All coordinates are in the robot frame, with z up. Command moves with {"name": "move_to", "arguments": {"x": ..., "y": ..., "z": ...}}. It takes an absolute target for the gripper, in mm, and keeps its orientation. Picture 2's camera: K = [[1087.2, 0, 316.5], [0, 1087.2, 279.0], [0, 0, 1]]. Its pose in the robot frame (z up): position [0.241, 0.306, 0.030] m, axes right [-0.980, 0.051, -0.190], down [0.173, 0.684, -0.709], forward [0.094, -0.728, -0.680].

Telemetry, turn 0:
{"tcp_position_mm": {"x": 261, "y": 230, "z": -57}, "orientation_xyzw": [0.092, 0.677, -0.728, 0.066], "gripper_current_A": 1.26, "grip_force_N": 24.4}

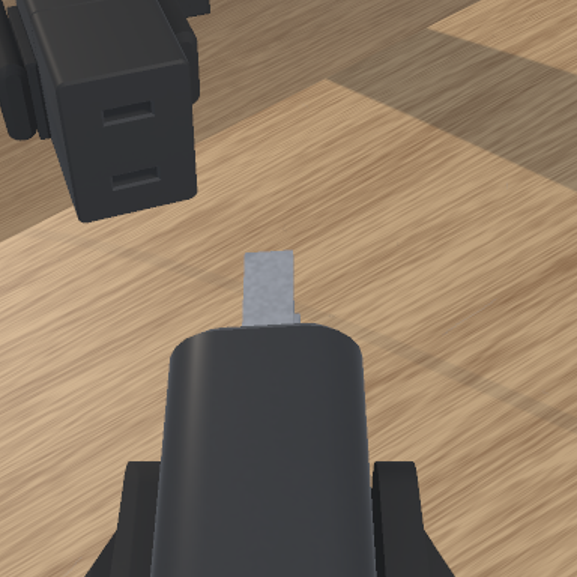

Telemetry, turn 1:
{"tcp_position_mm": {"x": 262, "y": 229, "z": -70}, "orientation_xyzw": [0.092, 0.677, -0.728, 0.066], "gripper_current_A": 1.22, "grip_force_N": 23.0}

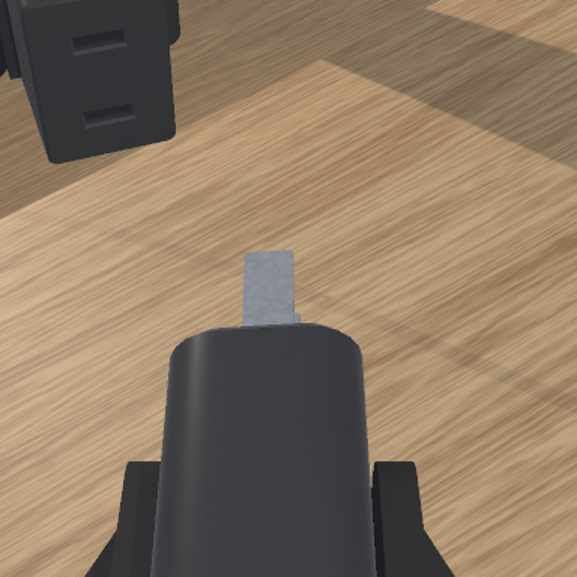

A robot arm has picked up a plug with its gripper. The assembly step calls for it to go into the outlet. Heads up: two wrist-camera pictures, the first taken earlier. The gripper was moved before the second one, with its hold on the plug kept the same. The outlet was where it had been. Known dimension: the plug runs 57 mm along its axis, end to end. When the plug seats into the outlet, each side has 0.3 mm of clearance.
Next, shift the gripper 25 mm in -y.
{"name": "move_to", "arguments": {"x": 262, "y": 204, "z": -70}}
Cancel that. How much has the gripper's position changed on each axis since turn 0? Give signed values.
{"x": 1, "y": -1, "z": -13}
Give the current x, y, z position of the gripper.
{"x": 262, "y": 229, "z": -70}
